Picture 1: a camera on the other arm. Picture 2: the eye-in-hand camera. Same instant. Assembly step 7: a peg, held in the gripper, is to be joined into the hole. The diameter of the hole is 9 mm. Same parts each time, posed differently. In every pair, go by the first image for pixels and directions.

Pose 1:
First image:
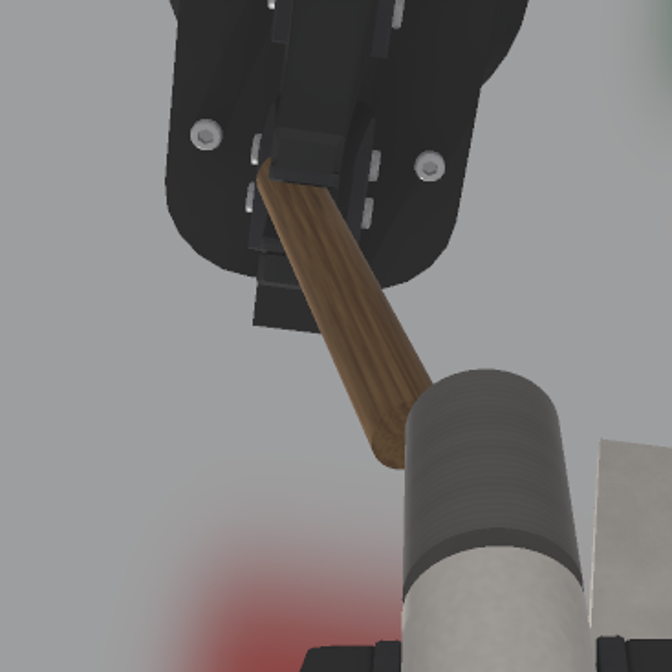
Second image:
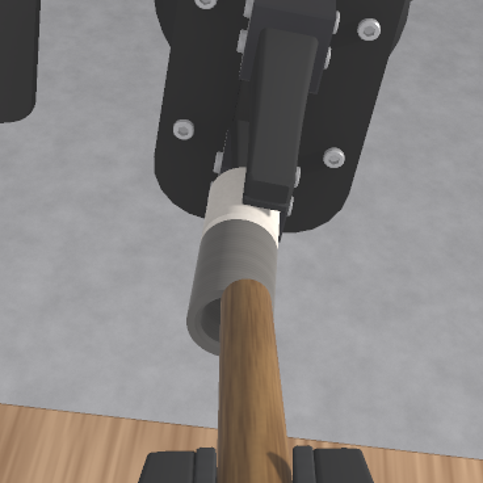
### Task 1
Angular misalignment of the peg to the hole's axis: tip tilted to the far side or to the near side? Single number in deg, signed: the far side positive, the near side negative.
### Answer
-2
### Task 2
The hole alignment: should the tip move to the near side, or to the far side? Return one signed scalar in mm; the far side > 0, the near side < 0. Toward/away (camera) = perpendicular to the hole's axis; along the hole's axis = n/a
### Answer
-1.6
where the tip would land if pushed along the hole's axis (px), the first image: [412, 448]

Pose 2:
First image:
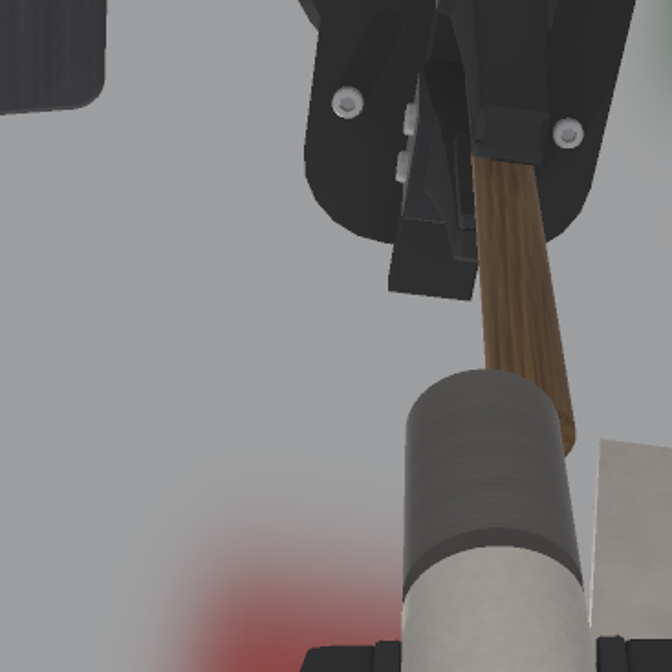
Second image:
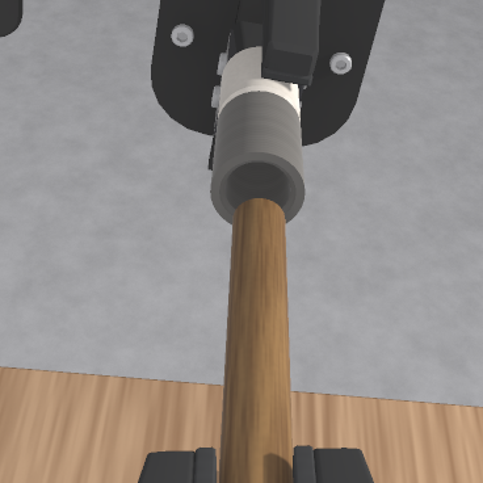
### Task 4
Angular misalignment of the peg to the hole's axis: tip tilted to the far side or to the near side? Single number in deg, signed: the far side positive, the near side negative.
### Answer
0
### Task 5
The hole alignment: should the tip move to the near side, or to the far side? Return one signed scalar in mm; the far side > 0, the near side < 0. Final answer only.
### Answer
-1.3
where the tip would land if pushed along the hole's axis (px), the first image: [533, 438]

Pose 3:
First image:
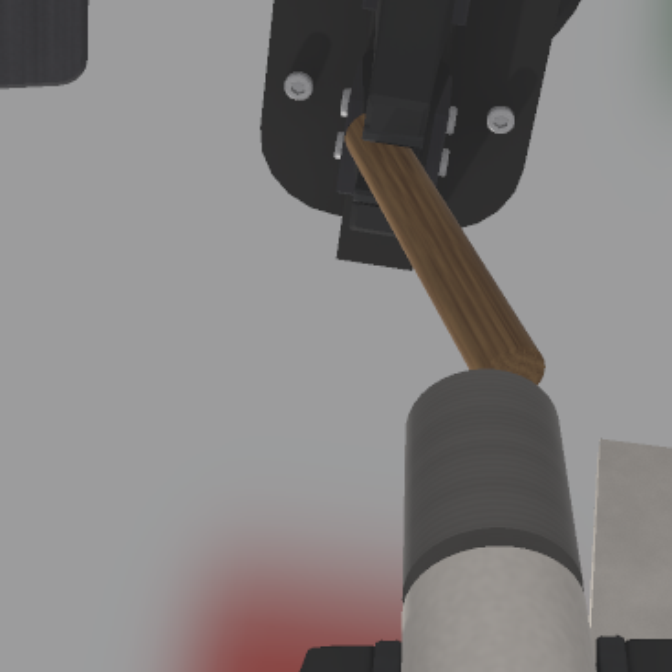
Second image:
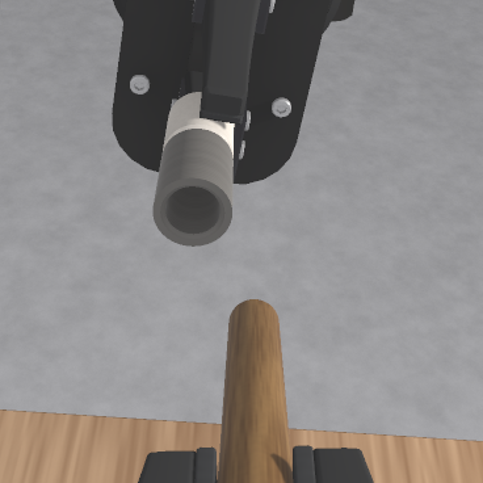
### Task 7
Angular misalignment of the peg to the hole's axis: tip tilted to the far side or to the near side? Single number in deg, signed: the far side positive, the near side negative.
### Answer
5
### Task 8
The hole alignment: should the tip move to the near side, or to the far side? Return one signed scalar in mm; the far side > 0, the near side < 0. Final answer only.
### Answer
-10.8
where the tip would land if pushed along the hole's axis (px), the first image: [528, 523]

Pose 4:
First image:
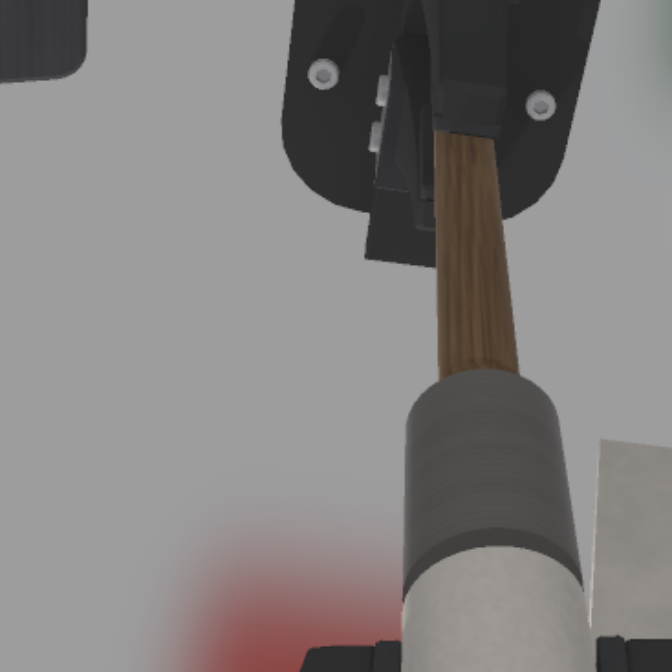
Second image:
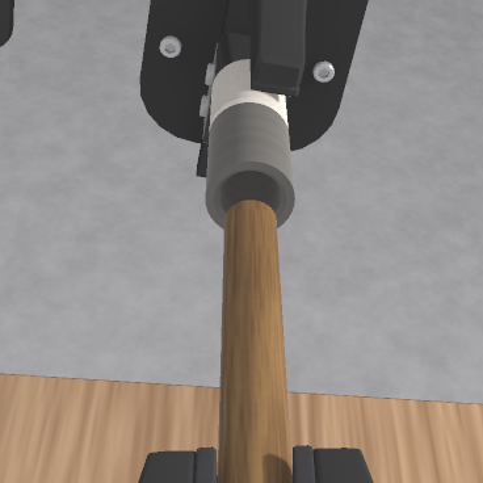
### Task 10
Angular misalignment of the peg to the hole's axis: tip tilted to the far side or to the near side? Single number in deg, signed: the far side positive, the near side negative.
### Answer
0
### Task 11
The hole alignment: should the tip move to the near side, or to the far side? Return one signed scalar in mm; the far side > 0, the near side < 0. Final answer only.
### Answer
0.0
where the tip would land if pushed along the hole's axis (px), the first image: [482, 431]
